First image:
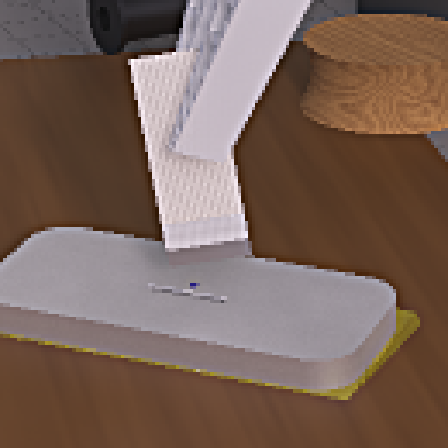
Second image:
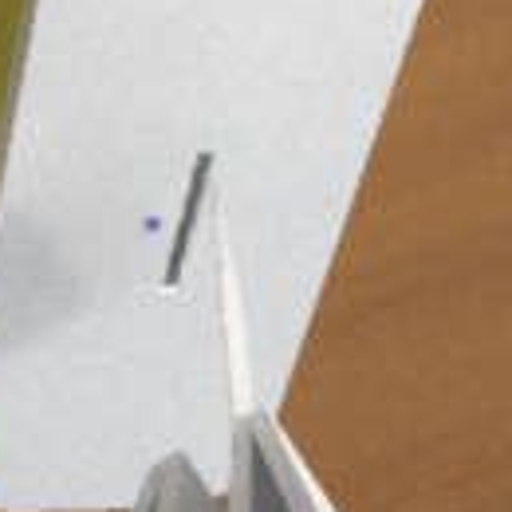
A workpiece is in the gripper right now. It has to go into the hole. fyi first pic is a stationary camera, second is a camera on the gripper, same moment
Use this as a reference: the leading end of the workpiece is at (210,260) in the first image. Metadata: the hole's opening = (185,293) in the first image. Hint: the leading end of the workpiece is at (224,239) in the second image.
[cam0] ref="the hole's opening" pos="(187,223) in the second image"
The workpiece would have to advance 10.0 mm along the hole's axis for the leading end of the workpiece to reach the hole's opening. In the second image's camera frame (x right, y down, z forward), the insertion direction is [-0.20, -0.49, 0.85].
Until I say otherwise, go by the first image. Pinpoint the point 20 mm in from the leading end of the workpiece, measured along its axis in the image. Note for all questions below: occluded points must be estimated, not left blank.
(194,176)
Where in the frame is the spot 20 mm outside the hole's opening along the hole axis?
(180,215)
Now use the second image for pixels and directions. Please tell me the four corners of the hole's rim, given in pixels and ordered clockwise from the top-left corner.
(199,153), (214,154), (175,289), (161,288)
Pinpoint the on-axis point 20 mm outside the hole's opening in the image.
(226,366)
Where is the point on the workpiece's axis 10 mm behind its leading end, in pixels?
(232,325)
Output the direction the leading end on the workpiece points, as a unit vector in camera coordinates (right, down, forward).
[-0.06, -0.63, 0.77]
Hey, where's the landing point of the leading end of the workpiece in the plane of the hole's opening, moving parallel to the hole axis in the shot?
(204,173)
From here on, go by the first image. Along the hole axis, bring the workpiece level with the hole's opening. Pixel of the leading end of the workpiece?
(213,299)
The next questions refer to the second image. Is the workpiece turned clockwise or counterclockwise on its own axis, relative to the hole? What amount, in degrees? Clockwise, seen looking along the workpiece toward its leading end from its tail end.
Counterclockwise, 23°
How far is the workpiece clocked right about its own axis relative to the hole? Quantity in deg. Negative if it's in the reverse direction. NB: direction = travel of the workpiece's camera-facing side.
-23
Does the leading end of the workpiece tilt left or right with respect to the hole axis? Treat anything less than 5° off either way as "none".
Right
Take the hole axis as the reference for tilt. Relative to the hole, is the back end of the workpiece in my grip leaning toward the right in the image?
No
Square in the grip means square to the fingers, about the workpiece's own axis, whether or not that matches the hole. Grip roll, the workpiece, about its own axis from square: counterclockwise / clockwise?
Clockwise
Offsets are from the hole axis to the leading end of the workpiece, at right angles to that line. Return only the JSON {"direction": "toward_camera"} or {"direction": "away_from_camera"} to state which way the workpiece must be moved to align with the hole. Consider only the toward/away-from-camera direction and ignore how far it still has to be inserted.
{"direction": "away_from_camera"}
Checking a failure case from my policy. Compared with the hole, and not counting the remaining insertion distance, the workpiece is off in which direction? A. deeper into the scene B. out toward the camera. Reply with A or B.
B
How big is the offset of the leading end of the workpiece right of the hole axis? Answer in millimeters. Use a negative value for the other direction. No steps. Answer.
3.3
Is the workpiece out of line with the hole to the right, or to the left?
right
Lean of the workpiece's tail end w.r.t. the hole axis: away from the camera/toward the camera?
Away
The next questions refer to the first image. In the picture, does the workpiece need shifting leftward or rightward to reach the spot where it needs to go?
It needs shifting leftward.
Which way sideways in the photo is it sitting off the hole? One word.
right
